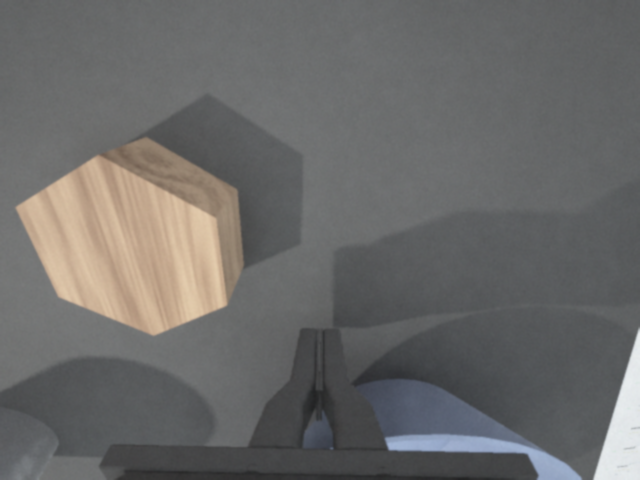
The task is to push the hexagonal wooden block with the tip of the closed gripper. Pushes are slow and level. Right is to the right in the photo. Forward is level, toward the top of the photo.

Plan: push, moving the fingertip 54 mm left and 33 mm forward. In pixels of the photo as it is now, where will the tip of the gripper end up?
(177, 281)

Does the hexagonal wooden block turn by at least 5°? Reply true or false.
true

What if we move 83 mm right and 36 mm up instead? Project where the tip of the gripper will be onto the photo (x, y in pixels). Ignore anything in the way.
(576, 436)

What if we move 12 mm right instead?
(347, 344)
